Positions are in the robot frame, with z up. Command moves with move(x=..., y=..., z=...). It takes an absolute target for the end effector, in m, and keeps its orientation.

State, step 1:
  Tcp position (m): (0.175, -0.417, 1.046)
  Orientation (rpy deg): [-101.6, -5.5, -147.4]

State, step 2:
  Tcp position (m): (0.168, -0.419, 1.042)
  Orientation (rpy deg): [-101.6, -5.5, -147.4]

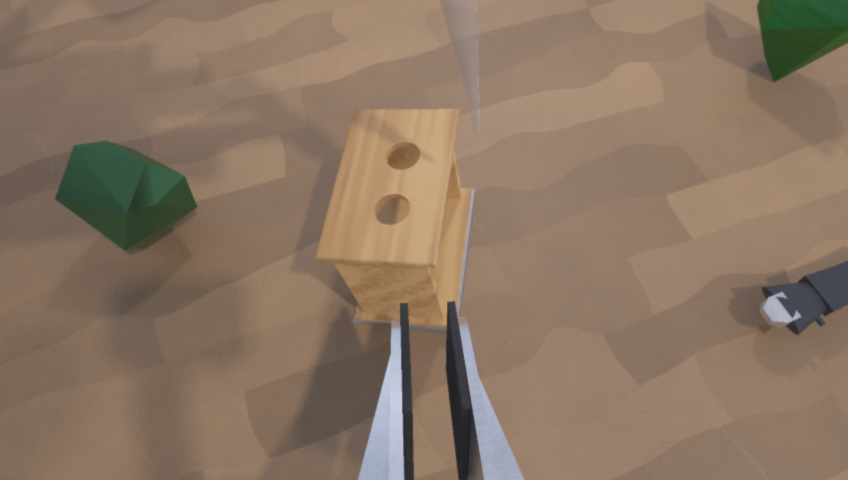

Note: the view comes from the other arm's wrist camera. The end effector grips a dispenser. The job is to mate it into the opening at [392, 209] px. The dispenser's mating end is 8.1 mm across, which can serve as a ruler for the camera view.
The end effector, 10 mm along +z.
move(x=0.168, y=-0.419, z=1.052)
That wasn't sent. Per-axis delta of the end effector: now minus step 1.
(-0.007, -0.002, -0.004)
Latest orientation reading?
[-101.6, -5.5, -147.4]
